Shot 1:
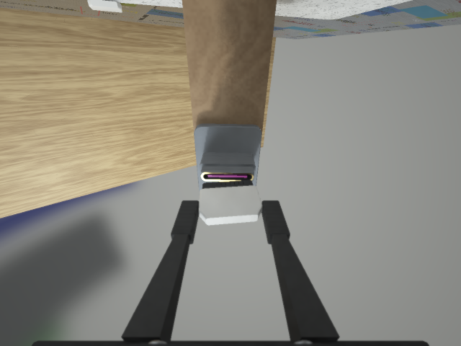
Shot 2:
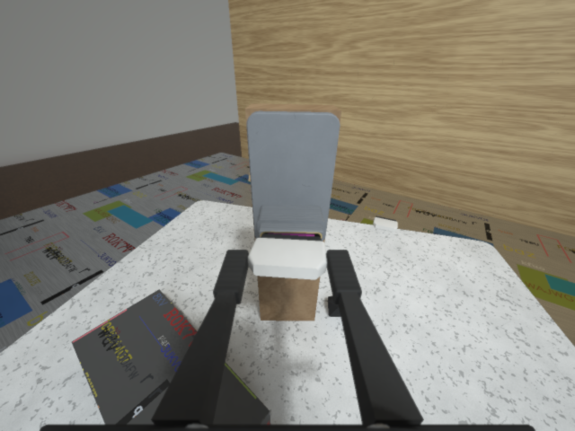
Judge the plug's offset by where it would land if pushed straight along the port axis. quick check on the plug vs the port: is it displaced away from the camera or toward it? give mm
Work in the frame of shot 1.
away from the camera, 2.2 mm
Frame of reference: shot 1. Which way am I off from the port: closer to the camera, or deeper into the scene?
Deeper into the scene.
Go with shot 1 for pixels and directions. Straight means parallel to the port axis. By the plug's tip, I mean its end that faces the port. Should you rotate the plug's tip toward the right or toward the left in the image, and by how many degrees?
Toward the right, 6°
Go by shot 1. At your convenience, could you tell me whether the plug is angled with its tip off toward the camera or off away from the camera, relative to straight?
Toward
